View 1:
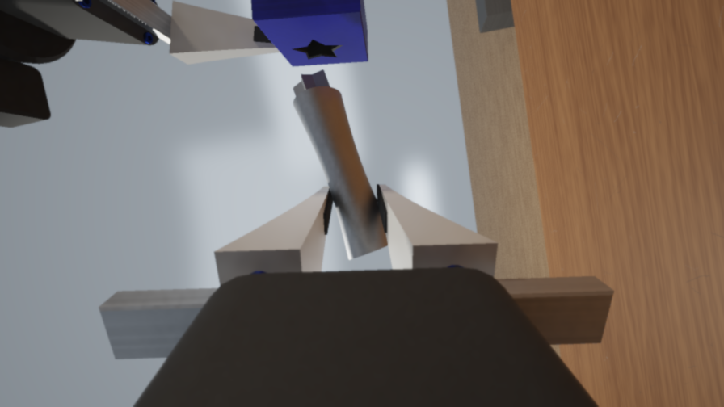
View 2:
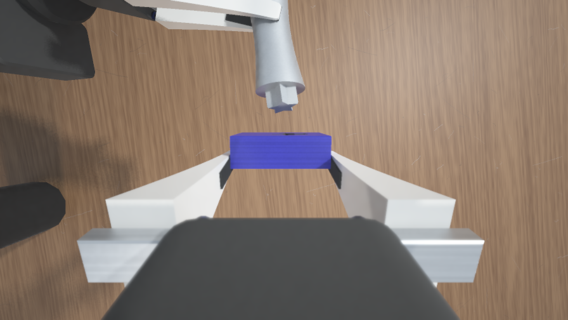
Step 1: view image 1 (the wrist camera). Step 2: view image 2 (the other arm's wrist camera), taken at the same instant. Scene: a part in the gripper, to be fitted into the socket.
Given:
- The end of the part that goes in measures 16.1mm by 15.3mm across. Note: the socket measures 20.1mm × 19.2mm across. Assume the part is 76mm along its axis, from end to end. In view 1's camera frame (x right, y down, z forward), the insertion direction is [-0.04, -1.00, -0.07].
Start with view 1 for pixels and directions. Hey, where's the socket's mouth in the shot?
(318,50)
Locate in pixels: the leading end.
(310,80)
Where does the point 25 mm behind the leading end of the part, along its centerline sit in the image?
(330,133)
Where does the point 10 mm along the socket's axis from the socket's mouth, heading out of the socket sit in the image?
(319,74)
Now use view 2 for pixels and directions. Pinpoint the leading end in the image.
(283,107)
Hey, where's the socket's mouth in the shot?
(291,134)
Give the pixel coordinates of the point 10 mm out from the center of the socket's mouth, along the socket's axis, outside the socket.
(292,115)
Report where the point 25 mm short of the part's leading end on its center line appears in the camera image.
(276,64)
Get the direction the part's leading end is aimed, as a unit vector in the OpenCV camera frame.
[0.14, 0.97, -0.18]
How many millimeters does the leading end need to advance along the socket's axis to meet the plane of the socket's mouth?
13.9 mm
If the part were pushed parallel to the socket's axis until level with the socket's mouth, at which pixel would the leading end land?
(283,134)
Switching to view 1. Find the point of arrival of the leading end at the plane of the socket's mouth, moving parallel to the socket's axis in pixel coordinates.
(309,46)
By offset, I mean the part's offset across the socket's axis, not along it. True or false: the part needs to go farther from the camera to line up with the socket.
True
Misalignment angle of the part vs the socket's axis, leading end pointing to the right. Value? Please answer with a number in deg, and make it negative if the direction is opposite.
-17
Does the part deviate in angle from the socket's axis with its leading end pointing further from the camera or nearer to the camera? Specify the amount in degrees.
12 degrees further
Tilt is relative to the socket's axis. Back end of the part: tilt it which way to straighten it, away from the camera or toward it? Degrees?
Away from the camera, 12°
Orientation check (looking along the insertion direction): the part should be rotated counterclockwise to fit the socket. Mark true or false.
False
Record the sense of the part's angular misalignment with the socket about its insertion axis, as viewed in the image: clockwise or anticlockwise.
anticlockwise
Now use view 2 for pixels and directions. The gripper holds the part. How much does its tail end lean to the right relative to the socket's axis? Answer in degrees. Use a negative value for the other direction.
-8
